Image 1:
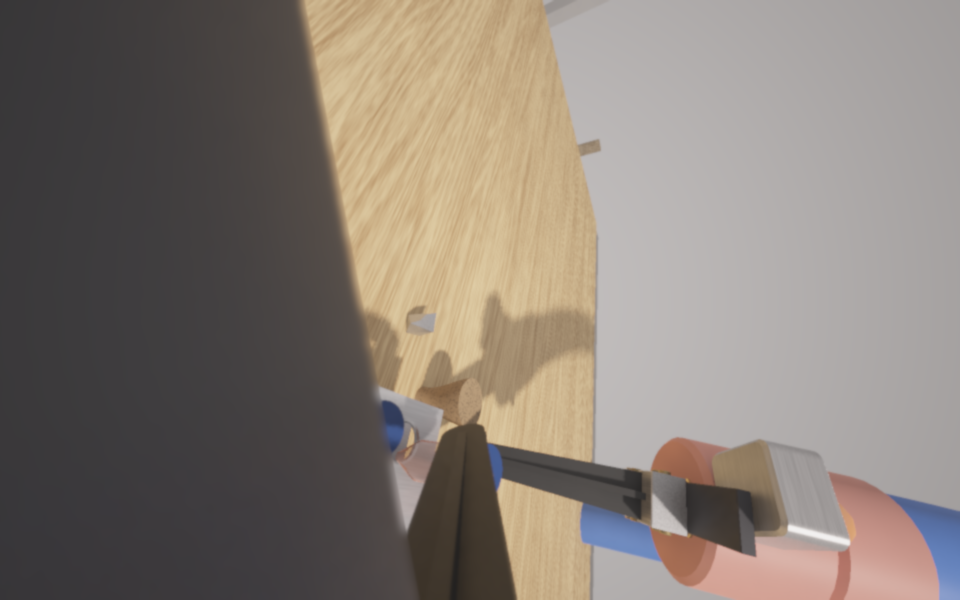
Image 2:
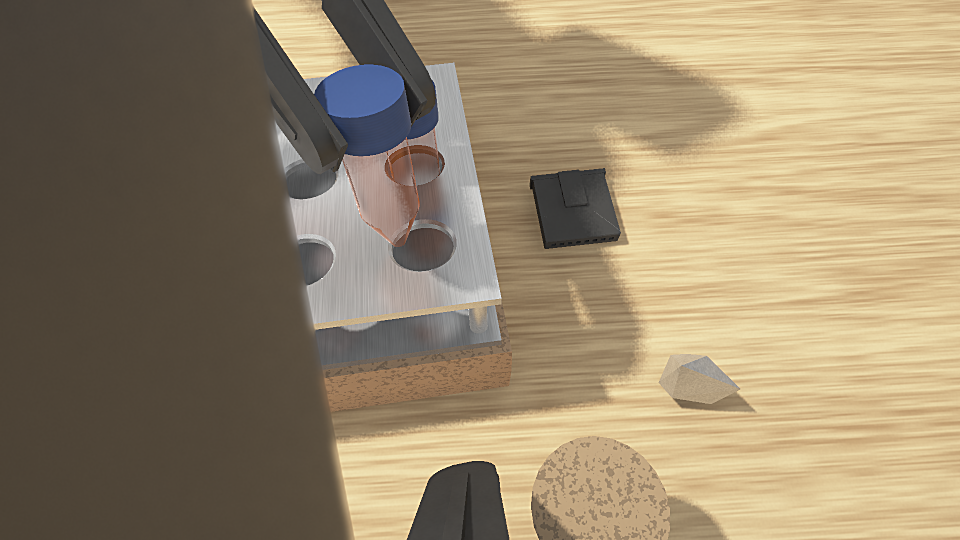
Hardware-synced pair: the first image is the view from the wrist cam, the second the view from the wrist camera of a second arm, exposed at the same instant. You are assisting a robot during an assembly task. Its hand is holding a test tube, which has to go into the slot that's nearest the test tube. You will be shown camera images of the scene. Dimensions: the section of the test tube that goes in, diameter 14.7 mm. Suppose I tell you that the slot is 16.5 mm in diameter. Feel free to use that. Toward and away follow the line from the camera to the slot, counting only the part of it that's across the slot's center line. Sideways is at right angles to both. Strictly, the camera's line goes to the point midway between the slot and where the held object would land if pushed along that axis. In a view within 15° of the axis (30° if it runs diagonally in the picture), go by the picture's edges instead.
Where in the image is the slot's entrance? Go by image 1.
(403, 441)

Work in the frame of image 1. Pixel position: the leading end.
(399, 456)

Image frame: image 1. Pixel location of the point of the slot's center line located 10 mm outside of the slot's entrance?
(419, 443)

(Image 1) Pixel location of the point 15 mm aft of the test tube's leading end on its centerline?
(423, 460)

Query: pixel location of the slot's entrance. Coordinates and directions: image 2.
(422, 244)

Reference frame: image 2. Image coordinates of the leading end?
(398, 241)

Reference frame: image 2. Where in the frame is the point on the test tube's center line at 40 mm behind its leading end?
(365, 113)

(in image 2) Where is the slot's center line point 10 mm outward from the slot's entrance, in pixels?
(417, 218)

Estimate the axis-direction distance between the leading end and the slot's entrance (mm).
0.9 mm

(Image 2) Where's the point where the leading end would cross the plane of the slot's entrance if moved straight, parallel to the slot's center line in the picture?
(399, 244)

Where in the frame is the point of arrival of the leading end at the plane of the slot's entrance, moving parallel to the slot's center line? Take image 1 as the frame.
(397, 456)

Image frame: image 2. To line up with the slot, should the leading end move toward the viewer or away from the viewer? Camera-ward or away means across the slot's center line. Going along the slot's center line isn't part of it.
Toward

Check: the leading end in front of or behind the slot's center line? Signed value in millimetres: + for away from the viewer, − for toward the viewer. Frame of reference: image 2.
1.8

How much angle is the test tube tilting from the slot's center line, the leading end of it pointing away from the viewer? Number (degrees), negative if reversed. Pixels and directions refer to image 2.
0

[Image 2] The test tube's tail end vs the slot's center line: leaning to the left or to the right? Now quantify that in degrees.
Left, 1°

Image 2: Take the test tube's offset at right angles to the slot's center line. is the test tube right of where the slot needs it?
no

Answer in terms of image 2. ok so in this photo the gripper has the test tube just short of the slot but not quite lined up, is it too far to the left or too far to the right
too far to the left

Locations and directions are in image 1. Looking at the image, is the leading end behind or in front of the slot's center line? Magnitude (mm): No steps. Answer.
In front, 1.6 mm
